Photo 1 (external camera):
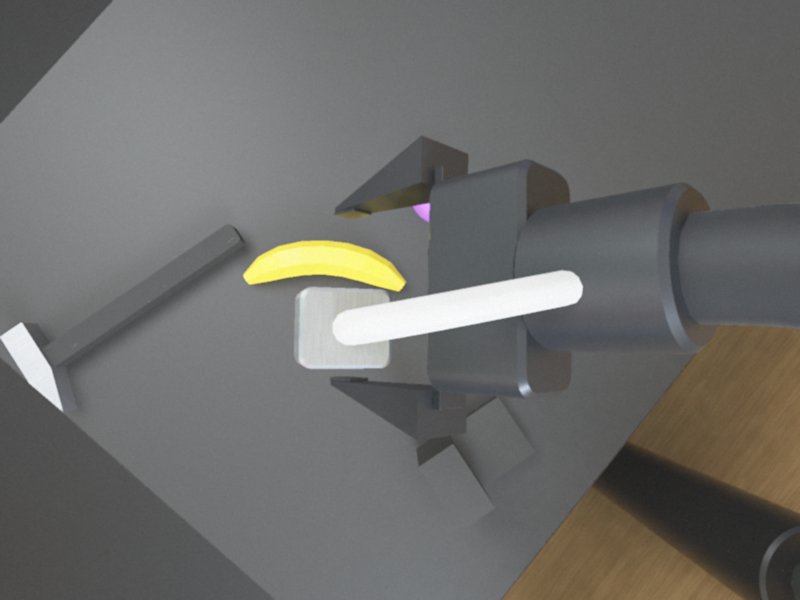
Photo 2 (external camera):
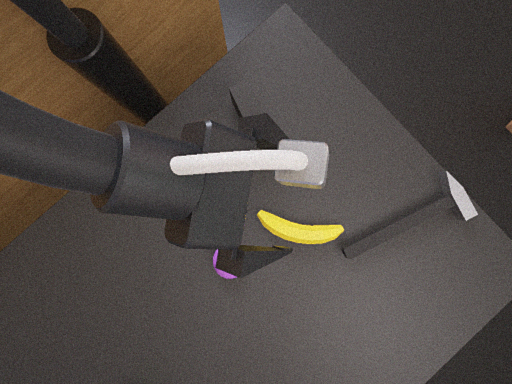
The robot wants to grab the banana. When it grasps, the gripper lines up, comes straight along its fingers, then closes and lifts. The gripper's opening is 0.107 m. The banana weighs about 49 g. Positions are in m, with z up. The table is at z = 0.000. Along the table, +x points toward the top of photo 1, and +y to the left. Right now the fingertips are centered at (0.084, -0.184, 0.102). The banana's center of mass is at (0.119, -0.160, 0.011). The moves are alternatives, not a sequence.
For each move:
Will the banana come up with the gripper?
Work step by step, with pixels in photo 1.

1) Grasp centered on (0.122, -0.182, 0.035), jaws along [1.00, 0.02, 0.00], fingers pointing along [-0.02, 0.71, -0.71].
Open fingertips: (347, 189) and (349, 323)
Their height above the table: 0.035 m
Way in: clear.
Between the pads: nothing. They close 0.007 m short of it.
Answer: No

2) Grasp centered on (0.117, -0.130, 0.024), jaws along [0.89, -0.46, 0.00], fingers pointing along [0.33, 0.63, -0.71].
Open fingertips: (253, 321) and (316, 205)
Their height above the table: 0.024 m
Way in: clear.
The fingers overlap it by 0.008 m from their tips.
They meet a corner or a slope.
That's too steep for friction to hold.
Answer: No

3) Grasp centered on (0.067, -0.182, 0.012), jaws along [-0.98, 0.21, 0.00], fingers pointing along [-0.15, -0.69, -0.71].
Open fingertips: (336, 389) and (364, 262)
Their height above the table: 0.012 m
Way in: a finger hits the banana at (335, 252).
Answer: No
